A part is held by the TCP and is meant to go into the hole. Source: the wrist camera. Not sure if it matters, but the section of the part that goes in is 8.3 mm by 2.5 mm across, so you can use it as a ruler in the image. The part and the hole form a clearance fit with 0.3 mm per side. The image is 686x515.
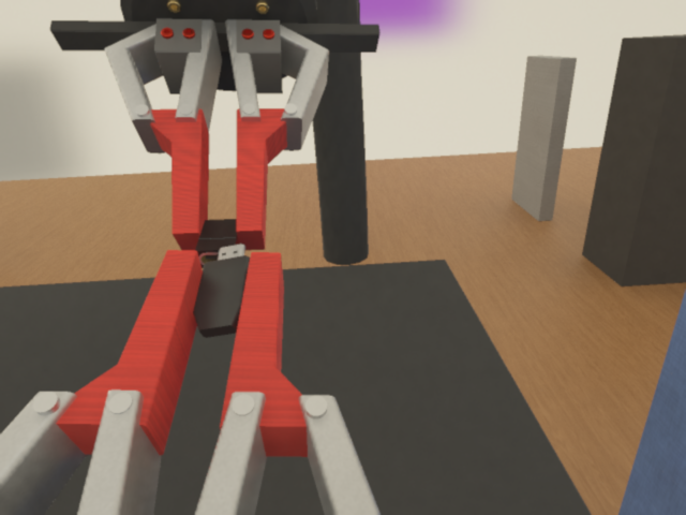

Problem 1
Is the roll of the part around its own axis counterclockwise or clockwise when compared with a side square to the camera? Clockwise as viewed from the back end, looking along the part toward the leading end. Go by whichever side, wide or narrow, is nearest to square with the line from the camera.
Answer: counterclockwise
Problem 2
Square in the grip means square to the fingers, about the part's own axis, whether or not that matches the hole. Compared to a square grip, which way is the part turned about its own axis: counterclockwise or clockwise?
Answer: counterclockwise
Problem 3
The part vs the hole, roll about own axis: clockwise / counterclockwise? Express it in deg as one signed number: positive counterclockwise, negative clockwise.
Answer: +14.5
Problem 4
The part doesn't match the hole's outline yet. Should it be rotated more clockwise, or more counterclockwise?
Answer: It should be rotated more clockwise.
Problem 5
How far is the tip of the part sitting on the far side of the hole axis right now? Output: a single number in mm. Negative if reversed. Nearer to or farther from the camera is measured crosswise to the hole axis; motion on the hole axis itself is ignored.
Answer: -5.4
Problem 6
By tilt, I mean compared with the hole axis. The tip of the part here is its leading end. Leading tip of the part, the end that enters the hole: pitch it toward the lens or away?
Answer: Away
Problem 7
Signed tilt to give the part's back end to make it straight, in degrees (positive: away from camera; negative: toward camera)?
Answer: -18.7°
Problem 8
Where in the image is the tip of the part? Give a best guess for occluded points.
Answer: (232, 248)
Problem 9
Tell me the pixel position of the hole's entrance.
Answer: (215, 258)
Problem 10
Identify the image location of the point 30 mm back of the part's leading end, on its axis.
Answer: (218, 329)
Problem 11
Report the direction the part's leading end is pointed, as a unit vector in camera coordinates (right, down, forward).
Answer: [-0.04, -0.73, 0.68]
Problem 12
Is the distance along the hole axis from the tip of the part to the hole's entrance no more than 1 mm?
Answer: yes
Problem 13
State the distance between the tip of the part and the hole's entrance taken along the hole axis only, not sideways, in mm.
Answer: 0.9 mm
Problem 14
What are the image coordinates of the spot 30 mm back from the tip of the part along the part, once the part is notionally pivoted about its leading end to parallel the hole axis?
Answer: (223, 302)
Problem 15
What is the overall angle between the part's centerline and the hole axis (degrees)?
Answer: 18.7°
